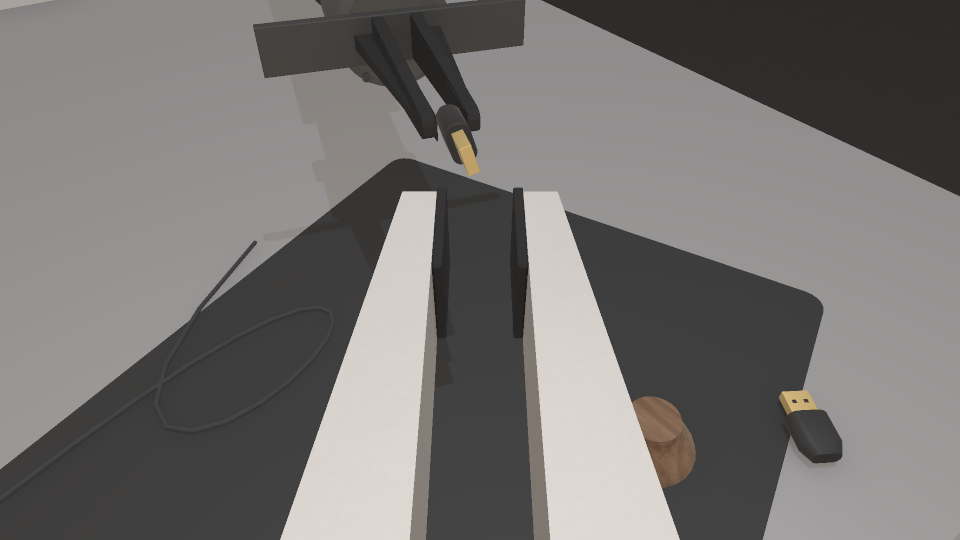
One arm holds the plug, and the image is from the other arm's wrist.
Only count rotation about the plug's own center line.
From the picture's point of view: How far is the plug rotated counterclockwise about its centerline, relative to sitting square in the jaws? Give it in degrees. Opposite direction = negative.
17

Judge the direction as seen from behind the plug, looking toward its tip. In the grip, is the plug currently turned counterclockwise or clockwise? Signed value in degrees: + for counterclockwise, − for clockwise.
-17
